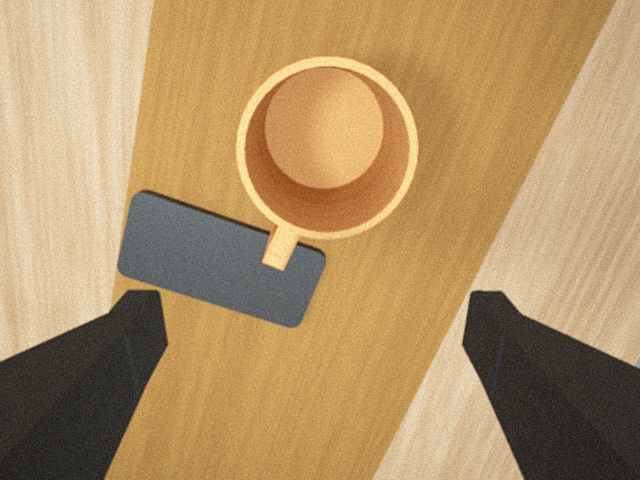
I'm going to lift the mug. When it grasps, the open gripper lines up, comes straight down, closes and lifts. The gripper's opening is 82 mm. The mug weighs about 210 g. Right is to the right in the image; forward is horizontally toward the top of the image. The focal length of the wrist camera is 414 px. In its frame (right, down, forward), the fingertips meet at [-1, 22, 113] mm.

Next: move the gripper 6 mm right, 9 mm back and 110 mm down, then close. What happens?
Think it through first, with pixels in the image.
Open fingertips: [249, 217] and [405, 217]
Their height above the table: 63 mm
Way in: clear.
The fingers overlap it by 21 mm from their tips.
Width at the pads: 53 mm
Once gripped, the pads press on it head-on.
Weight: about 210 g
Center of mass: [320, 148], 31 mm horizontally from the middle of where it's gripped
The pads can hold that.
Answer: It's held firmly, and lifts cleanly.

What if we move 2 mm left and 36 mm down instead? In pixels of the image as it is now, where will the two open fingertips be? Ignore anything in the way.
[194, 261] and [426, 262]

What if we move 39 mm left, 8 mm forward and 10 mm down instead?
[37, 275] and [322, 275]

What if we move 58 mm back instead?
[190, 469] and [441, 469]

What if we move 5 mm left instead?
[146, 318] and [446, 319]

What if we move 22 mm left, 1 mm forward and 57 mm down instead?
[159, 236] and [364, 236]

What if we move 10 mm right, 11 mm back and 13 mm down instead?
[215, 326] and [478, 326]
